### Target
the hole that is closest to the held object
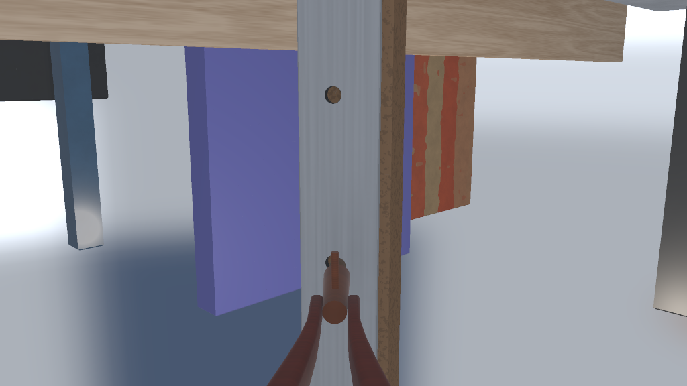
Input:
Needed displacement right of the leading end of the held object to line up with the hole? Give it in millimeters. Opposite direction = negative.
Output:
-3.4
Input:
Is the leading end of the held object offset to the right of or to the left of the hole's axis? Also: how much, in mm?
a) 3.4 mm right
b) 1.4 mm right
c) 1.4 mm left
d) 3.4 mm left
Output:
a
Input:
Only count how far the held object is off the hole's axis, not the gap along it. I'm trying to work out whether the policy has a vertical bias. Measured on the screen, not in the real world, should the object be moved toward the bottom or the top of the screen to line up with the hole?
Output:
Bottom
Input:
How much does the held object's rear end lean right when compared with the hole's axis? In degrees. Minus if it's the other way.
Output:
14.3
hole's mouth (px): (333,263)
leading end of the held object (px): (337,265)
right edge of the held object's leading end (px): (345,265)
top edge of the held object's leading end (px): (337,257)
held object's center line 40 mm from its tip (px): (334,310)
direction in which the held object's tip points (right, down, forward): [0.01, -0.19, 0.98]
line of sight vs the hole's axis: 24.0 degrees
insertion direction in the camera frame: [0.26, -0.19, 0.95]
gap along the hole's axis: 6.8 mm
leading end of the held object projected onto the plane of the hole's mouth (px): (342,259)
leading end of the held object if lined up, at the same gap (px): (327,269)
